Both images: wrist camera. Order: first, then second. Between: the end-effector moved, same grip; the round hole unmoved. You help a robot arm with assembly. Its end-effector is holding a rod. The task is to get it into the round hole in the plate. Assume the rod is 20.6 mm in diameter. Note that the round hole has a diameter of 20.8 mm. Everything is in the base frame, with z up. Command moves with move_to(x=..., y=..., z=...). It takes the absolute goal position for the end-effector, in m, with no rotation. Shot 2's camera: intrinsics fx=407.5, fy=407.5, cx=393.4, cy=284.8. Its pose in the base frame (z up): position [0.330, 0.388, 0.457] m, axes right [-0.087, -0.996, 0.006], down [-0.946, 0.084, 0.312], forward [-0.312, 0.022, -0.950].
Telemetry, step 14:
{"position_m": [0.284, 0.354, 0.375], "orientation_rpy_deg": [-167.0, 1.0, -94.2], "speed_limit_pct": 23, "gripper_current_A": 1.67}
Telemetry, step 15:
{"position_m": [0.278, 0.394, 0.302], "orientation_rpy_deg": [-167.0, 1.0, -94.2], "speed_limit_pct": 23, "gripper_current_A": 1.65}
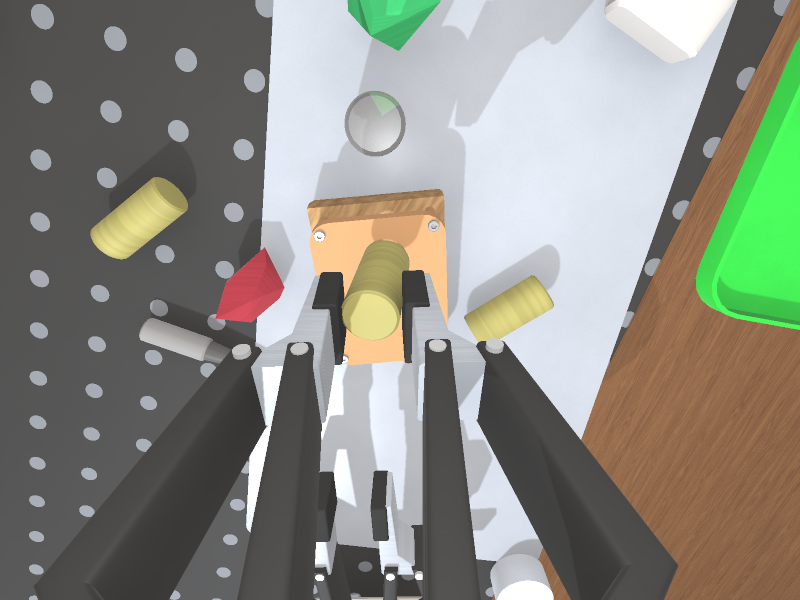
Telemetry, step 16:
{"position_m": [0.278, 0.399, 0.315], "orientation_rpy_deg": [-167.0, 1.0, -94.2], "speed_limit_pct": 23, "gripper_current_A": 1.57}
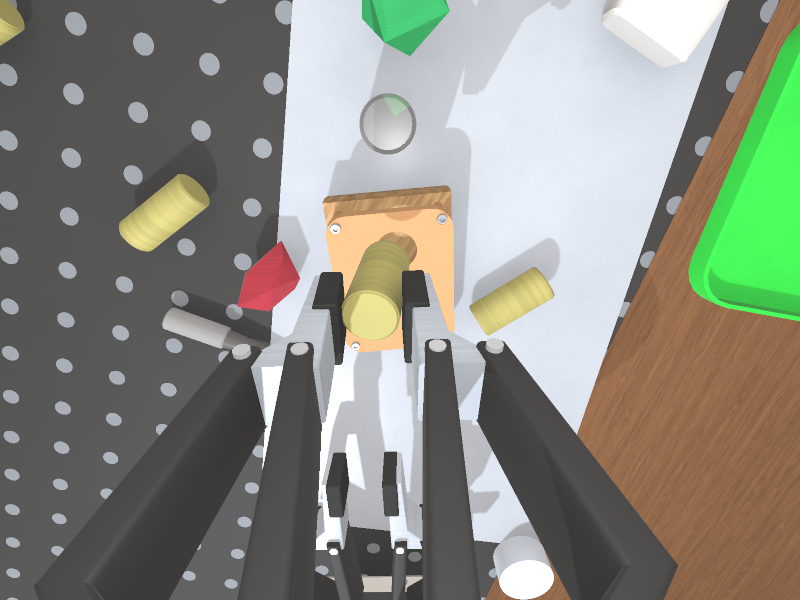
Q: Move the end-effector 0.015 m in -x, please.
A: move_to(x=0.263, y=0.399, z=0.315)
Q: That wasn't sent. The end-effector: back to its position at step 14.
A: move_to(x=0.284, y=0.354, z=0.375)
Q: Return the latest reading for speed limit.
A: 23%
